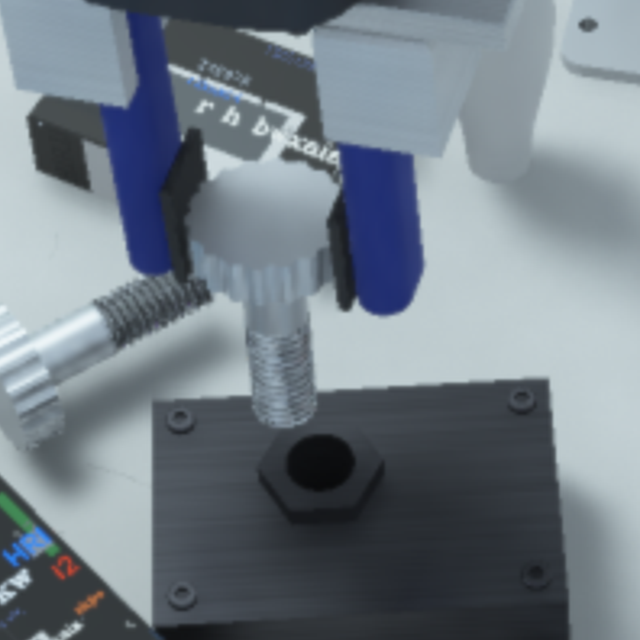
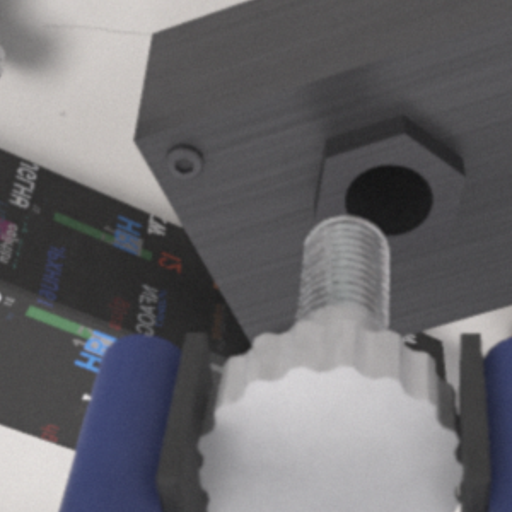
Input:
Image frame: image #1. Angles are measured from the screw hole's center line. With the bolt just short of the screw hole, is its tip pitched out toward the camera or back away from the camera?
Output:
Out toward the camera

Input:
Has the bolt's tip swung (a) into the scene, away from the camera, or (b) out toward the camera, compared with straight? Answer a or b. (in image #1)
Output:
b

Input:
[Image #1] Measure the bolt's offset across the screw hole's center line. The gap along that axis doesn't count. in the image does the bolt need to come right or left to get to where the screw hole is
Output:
right

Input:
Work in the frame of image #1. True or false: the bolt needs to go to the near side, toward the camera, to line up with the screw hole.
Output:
True

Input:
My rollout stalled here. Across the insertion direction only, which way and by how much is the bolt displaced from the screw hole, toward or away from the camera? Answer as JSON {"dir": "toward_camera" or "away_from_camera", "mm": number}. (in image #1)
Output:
{"dir": "away_from_camera", "mm": 4}
